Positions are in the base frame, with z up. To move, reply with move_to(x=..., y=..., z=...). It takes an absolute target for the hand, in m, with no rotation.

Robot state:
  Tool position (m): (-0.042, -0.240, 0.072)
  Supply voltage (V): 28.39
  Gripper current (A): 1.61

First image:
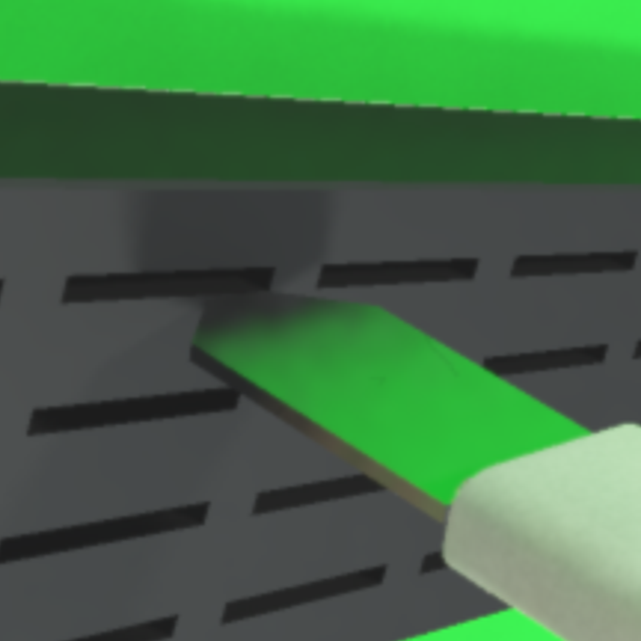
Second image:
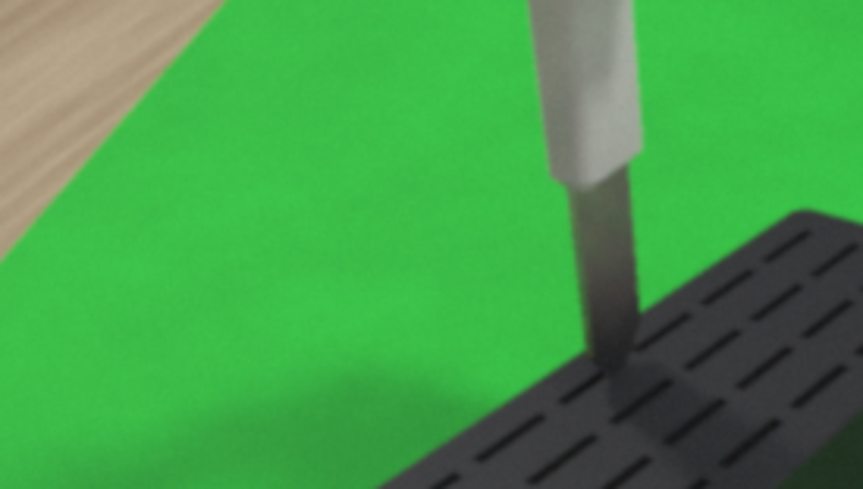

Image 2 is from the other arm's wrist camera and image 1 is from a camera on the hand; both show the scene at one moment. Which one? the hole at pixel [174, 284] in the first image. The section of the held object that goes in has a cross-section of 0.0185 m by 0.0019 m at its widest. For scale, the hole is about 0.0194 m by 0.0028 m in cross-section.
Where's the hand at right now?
(-0.042, -0.240, 0.072)
